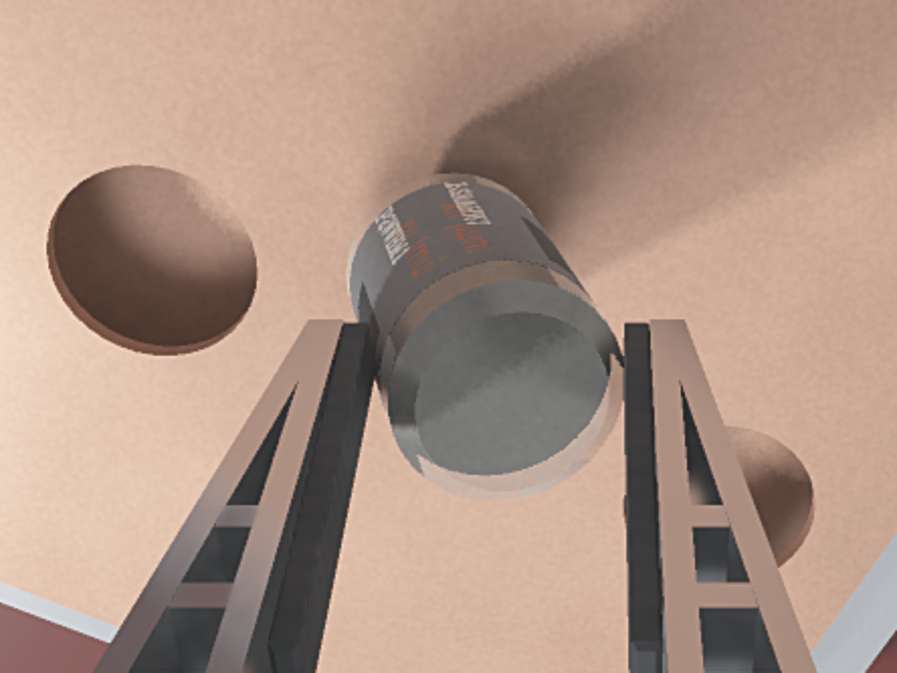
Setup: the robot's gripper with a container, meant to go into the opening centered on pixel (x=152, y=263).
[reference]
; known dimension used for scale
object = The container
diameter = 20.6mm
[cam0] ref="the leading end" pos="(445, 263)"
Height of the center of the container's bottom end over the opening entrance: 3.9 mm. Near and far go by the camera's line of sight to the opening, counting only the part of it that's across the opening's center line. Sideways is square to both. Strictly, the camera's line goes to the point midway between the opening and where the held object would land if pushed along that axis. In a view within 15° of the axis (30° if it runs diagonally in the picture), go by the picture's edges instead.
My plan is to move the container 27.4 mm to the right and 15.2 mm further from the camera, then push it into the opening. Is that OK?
No. That move goes the wrong way. Swing the container's tail end 12 degrees to the left and 9 degrees further from the camera, pivoting on its leading end. Shift the container 27.4 mm to the left and 15.2 mm further from the camera. Then slide it straight in.
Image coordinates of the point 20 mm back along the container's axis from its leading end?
(482, 340)
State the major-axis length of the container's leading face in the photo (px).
161
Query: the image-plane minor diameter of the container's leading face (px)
148
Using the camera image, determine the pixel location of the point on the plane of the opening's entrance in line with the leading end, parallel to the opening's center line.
(448, 248)
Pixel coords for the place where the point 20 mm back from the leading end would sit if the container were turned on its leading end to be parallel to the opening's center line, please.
(425, 354)
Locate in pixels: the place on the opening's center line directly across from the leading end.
(142, 279)
